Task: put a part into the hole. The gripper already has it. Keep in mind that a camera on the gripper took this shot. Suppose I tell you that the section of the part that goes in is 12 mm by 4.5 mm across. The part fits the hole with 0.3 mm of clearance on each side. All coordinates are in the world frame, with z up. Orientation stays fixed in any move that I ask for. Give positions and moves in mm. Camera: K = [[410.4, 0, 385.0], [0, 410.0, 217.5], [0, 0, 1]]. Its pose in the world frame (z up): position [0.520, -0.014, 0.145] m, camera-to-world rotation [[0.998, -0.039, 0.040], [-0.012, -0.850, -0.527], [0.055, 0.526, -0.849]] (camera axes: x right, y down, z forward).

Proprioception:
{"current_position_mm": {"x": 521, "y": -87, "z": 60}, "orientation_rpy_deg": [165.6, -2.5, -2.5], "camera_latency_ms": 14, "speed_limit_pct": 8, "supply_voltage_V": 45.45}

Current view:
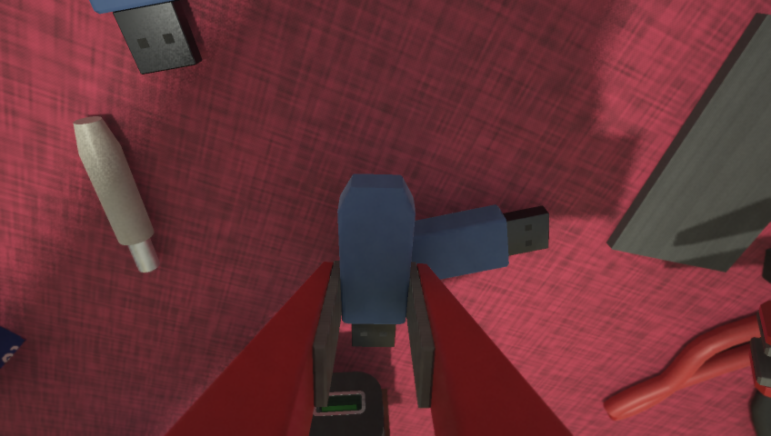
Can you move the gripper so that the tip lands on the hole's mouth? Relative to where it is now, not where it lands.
{"x": -10, "y": -13, "z": 10}
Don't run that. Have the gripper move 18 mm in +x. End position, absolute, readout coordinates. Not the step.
{"x": 539, "y": -87, "z": 60}
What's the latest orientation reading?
[165.6, -2.5, -2.5]
